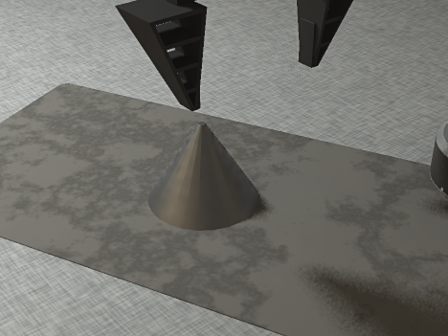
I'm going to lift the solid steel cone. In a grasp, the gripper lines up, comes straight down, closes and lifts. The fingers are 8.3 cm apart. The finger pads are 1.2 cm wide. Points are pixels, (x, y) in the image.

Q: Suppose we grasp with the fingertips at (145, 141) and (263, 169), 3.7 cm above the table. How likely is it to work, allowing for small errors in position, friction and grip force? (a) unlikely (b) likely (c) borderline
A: a
